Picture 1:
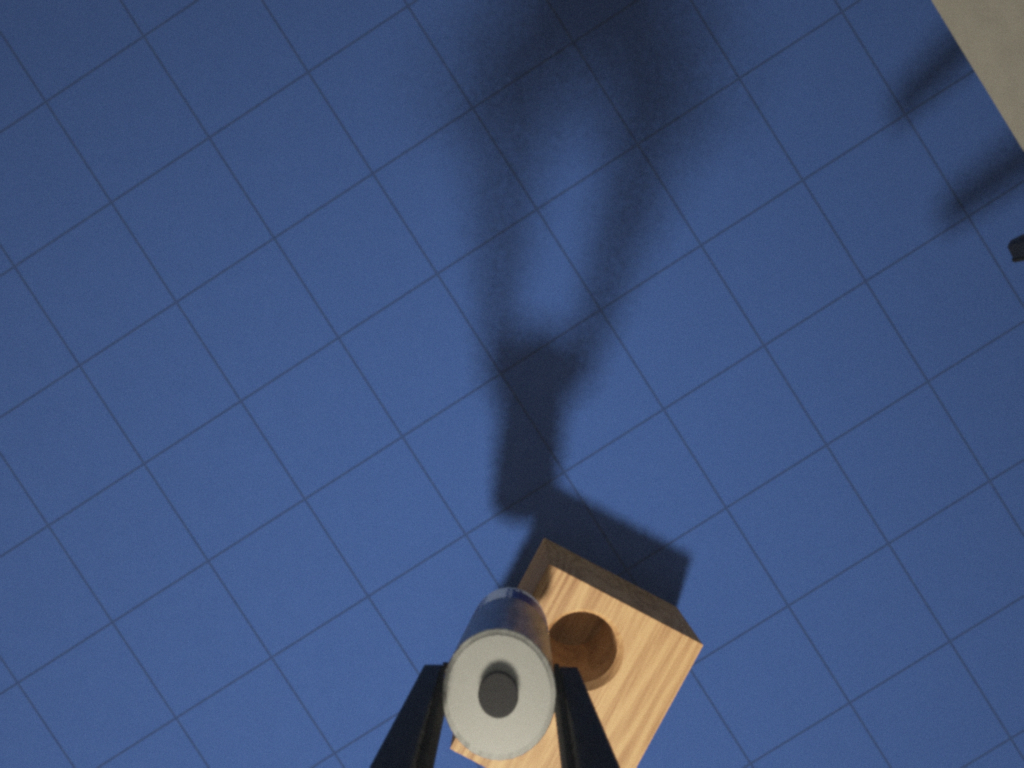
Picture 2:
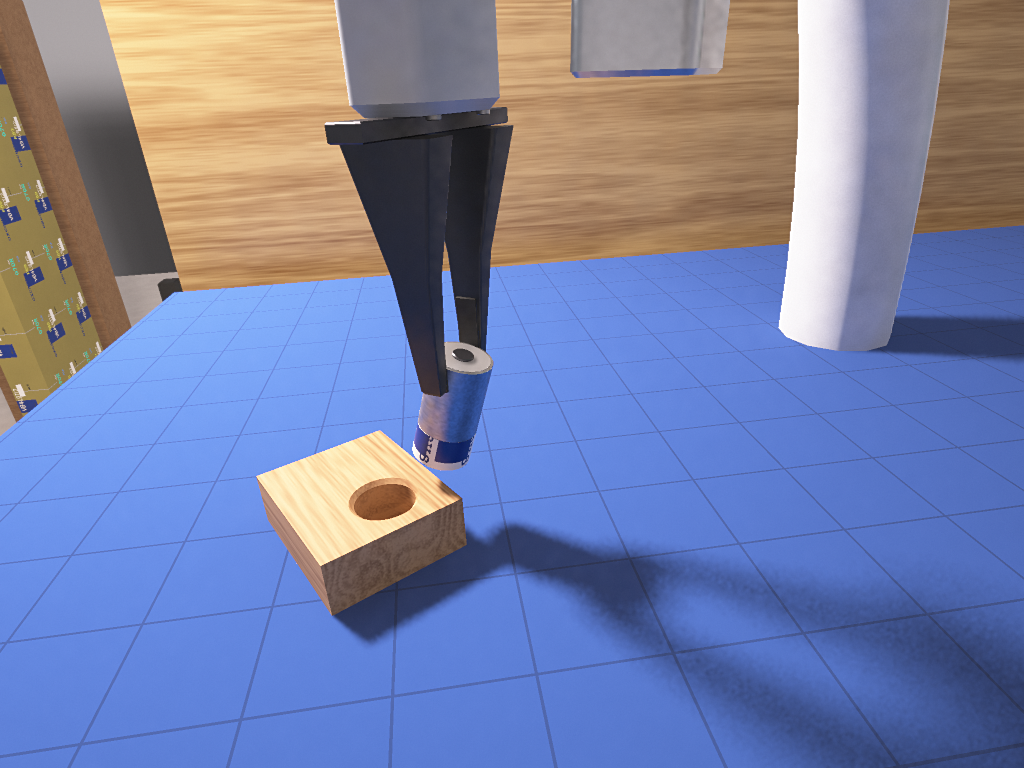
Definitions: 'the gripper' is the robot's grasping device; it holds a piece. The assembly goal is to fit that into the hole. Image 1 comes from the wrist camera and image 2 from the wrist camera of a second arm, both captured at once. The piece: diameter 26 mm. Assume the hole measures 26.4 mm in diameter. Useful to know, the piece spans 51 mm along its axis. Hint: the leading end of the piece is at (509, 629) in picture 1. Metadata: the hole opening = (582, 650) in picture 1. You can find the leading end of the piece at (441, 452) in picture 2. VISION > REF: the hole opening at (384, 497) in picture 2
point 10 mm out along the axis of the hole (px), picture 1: (586, 669)
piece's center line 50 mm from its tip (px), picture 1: (498, 692)
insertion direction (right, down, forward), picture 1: [0.01, -0.02, 1.00]
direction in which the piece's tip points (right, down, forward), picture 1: [0.04, 0.26, 0.96]
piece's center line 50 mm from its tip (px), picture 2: (462, 356)
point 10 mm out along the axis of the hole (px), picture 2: (381, 478)
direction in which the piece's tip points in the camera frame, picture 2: [-0.23, 0.84, 0.50]
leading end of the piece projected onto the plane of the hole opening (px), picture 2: (443, 472)
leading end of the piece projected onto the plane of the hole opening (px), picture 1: (509, 611)
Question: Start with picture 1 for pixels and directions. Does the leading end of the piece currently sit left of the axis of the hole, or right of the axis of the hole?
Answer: left
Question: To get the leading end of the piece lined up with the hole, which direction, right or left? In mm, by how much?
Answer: right, 24 mm
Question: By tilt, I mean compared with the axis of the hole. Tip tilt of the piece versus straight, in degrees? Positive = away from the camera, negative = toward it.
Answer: +16°
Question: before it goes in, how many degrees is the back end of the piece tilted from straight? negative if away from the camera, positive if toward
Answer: +16°
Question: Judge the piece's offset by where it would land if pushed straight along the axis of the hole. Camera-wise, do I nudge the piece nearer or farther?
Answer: farther
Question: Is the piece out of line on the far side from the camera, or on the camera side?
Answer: On the camera side, 17 mm.
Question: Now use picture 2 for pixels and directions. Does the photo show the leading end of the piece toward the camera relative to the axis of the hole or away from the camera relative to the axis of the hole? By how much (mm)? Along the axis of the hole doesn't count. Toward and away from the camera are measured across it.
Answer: away, 12 mm
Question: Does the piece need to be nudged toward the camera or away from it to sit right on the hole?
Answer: Toward it
